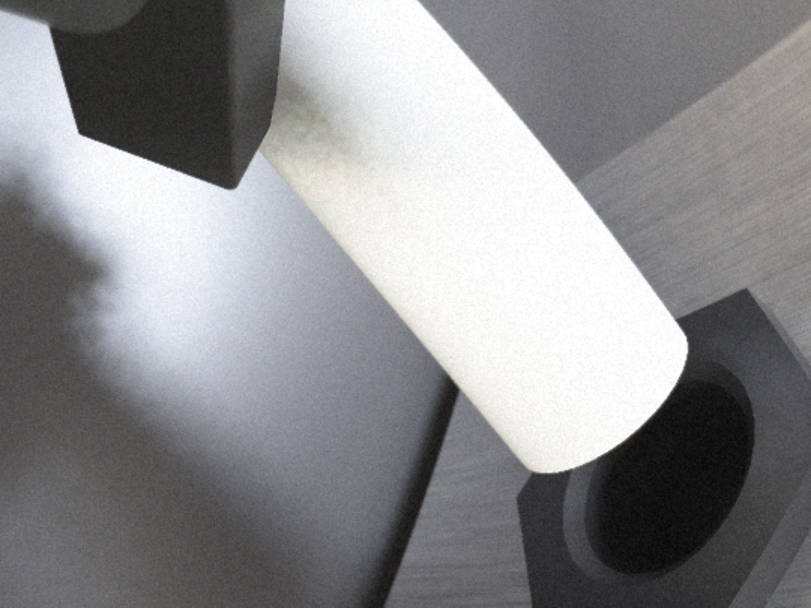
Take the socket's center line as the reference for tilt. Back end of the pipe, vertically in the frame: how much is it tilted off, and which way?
16°, up
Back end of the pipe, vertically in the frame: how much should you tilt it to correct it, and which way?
16°, down
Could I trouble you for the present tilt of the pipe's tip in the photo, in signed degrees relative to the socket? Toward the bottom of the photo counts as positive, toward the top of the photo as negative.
+16°
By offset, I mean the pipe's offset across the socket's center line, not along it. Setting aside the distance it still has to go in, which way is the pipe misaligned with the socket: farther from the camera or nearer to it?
Farther
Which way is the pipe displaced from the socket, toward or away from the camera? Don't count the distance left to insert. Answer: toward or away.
away
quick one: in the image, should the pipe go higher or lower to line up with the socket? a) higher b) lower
b
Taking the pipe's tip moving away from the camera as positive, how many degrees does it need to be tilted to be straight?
10°
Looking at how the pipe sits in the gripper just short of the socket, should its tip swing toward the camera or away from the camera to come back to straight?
Its tip should swing 10° away from the camera.
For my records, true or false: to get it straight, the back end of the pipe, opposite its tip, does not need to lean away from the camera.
True
